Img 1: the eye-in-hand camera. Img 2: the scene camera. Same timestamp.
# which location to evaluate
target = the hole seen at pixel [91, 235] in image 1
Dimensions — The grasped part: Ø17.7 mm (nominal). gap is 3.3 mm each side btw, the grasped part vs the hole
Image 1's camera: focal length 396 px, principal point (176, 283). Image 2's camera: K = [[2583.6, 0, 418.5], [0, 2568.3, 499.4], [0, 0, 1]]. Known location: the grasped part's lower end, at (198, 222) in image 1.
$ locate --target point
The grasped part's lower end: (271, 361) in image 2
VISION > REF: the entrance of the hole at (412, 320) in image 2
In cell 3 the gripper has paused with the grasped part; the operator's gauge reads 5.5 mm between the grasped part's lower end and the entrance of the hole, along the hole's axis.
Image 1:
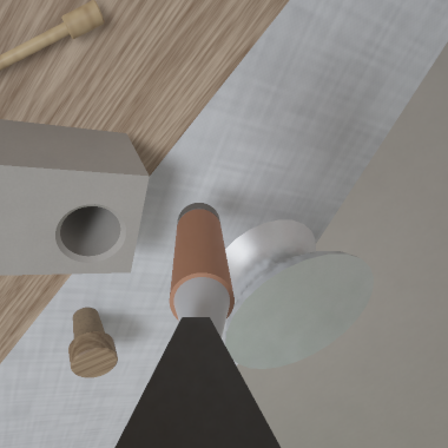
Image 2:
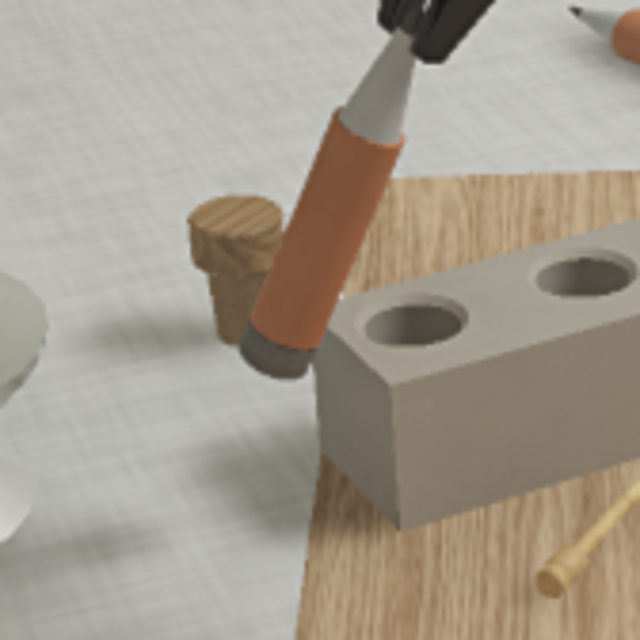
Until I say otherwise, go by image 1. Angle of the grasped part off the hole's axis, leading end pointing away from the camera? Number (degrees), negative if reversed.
21
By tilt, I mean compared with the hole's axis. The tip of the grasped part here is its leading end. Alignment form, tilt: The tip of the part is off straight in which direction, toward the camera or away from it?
The tip is off straight by 21° away from the camera.
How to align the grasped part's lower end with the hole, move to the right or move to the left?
left
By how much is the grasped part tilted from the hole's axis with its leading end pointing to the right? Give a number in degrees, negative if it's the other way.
13
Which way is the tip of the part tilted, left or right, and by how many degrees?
Right, 13 degrees
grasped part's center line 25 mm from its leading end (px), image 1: (199, 245)
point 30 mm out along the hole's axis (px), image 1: (104, 283)
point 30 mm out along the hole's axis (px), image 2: (405, 210)
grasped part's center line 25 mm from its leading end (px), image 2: (307, 274)
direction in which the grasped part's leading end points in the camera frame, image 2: [-0.37, 0.79, 0.49]
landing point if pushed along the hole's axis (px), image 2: (273, 382)
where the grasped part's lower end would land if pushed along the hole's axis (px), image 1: (194, 215)
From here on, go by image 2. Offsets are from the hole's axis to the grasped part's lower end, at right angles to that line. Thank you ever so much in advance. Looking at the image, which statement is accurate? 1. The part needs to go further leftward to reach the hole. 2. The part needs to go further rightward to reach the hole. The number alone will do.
2
